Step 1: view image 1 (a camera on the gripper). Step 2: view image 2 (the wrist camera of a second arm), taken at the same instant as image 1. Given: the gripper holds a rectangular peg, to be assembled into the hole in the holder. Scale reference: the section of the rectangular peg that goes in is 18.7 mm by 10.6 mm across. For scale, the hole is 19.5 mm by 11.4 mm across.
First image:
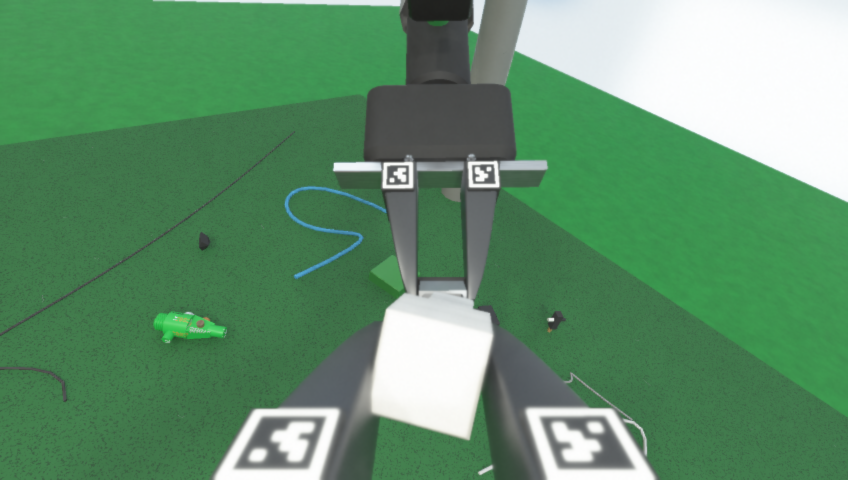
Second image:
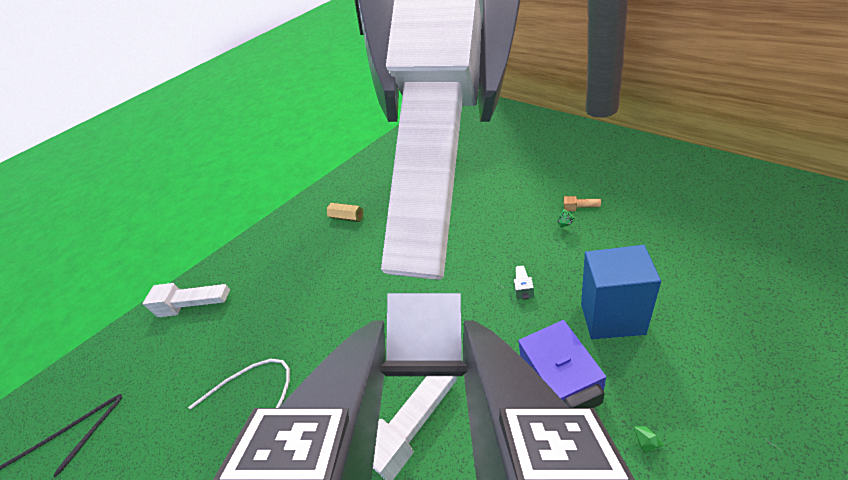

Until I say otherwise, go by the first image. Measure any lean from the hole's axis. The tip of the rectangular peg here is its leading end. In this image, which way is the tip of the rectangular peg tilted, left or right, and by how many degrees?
Right, 6 degrees

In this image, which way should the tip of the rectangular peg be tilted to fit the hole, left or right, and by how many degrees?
Left, 6 degrees

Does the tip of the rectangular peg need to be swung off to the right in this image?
No.

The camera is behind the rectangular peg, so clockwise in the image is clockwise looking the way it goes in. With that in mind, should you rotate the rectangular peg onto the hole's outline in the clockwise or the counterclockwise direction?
Rotate it in the counterclockwise direction.

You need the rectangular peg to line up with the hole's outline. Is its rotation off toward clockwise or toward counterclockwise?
It's off toward clockwise.

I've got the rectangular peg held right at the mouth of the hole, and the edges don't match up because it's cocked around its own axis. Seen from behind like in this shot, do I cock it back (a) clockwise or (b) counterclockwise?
b

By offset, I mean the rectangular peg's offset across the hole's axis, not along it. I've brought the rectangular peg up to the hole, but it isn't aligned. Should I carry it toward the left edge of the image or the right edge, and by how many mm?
The left edge, 3.8 mm

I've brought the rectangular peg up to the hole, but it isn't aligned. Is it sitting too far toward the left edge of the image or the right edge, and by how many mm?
The right edge, 3.8 mm

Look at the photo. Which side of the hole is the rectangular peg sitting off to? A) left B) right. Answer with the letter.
B

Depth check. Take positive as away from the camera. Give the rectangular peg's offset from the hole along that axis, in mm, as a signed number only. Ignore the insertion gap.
-0.8

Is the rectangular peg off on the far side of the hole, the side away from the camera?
No

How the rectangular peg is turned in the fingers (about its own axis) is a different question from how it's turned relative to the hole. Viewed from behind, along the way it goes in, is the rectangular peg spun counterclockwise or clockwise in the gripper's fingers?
clockwise

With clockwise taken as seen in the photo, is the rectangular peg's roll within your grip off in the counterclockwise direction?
No

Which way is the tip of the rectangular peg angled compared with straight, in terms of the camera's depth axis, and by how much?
Away from the camera, 7°
